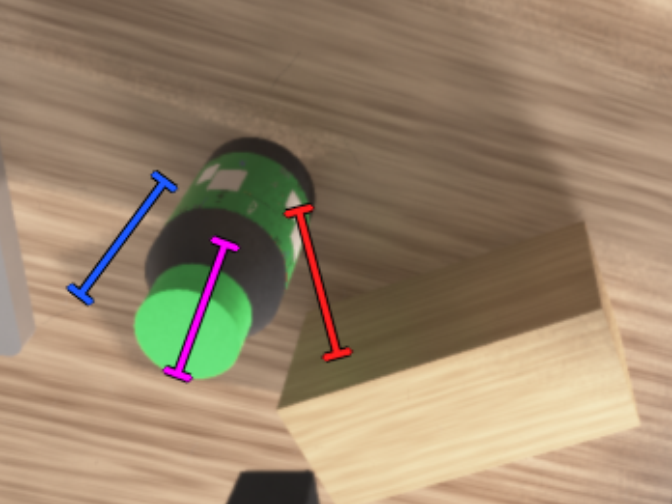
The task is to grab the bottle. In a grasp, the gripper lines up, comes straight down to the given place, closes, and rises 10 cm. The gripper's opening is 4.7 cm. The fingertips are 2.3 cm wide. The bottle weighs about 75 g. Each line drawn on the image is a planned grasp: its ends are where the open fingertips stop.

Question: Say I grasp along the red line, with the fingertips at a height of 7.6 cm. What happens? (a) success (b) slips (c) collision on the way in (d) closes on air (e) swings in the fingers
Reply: d
